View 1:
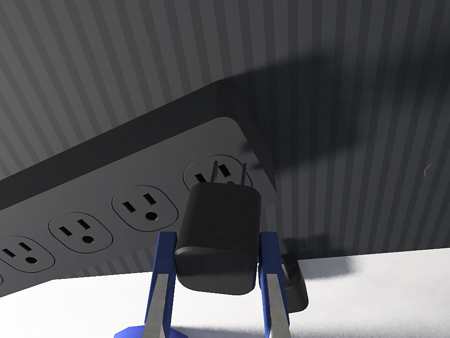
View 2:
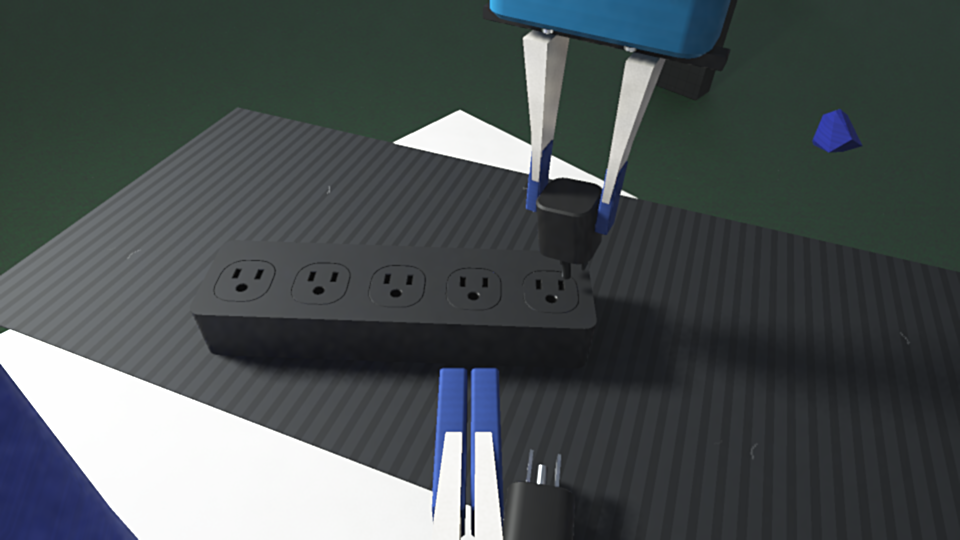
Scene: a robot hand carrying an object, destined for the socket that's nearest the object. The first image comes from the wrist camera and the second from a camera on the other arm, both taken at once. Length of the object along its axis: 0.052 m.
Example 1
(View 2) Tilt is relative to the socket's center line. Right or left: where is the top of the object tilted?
left

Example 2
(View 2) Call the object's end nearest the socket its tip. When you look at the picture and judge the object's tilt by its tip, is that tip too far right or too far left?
The tip is too far right.

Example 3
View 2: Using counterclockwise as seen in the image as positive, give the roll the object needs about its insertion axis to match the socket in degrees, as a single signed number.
26.5

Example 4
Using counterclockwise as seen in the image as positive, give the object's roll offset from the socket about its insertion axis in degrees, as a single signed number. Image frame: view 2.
-26.5

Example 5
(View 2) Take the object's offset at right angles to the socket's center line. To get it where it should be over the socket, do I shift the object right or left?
left

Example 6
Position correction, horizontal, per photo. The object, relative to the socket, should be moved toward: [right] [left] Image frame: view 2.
Left

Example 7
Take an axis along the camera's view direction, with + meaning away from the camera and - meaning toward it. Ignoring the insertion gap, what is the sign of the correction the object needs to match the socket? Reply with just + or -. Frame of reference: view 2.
-

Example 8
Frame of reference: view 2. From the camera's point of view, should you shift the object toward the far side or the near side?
The near side
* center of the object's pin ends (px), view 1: x=230, y=174
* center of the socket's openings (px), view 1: x=218, y=182
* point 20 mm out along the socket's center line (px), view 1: x=217, y=212
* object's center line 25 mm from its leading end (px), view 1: x=223, y=217
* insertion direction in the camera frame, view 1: [0.00, -0.65, 0.76]
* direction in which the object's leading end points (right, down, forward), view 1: [0.12, -0.69, 0.72]
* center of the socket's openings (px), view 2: x=550, y=291
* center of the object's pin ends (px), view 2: x=570, y=270
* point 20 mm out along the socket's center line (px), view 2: x=554, y=264
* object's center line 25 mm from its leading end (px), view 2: x=570, y=235
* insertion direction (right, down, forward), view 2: [-0.02, 0.72, 0.70]
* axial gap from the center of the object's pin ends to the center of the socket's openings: 8 mm
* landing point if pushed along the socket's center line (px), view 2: x=568, y=281
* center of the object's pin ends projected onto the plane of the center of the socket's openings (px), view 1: x=230, y=163
